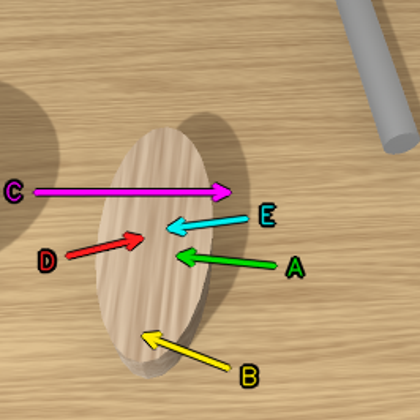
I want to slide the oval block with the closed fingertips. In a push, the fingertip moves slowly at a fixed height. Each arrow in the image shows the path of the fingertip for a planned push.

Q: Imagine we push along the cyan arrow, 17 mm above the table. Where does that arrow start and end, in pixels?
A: From (245, 218) to (170, 228)

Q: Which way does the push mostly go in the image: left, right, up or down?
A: left

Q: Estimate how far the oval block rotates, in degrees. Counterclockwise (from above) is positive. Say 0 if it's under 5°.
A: 18
